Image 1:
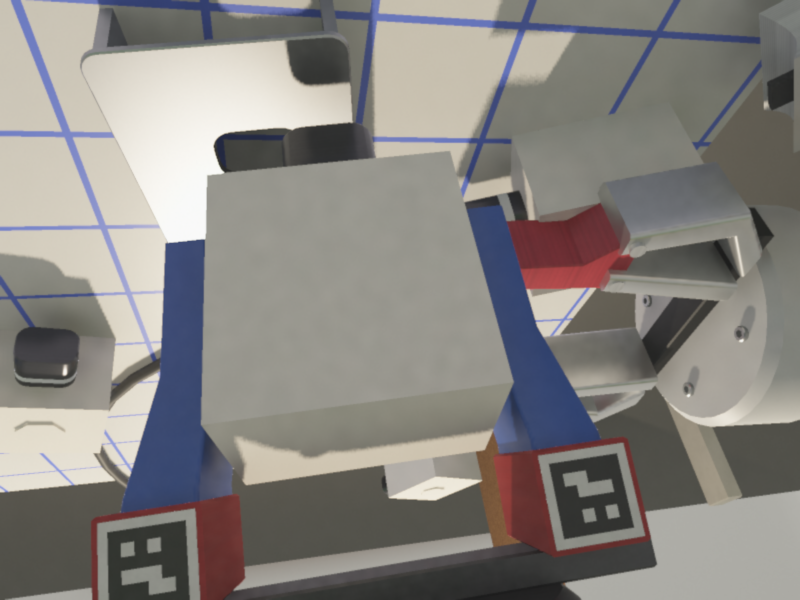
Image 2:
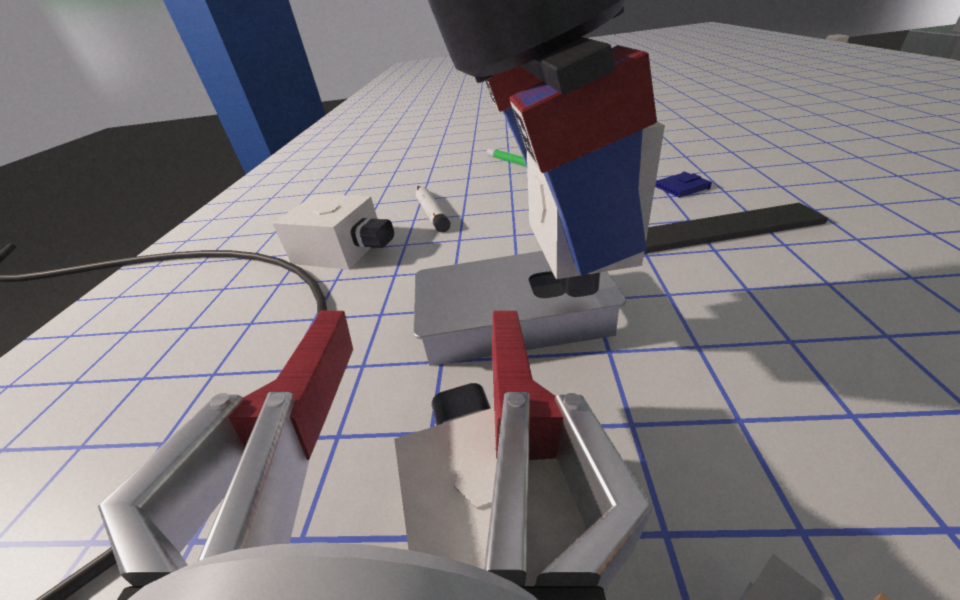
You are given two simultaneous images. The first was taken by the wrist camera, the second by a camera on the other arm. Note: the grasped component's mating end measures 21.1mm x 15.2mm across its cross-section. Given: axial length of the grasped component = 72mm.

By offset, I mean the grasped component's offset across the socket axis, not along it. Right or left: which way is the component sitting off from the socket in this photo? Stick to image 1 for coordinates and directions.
right
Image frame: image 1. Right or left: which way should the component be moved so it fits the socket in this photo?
left
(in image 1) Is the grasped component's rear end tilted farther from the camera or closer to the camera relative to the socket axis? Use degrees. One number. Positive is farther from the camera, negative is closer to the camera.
0
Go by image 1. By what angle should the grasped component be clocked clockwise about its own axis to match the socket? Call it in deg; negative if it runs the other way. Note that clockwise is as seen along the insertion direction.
0
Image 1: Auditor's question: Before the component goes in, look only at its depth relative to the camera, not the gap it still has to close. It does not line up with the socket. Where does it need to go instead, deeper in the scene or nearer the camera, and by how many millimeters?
Deeper in the scene, 11 mm
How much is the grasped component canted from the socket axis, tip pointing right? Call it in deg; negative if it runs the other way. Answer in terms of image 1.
0
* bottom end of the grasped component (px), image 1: (328, 148)
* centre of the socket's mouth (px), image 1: (260, 154)
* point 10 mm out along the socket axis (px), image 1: (262, 183)
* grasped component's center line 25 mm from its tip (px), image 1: (338, 230)
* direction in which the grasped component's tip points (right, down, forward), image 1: [-0.15, -0.84, 0.52]
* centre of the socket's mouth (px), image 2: (547, 284)
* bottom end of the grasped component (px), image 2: (577, 283)
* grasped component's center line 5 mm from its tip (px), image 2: (578, 274)
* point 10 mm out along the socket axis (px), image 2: (546, 267)
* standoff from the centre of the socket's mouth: 11 mm
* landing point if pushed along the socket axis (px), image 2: (576, 301)
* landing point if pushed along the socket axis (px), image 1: (324, 117)
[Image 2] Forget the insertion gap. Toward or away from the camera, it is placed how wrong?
Too much toward the camera
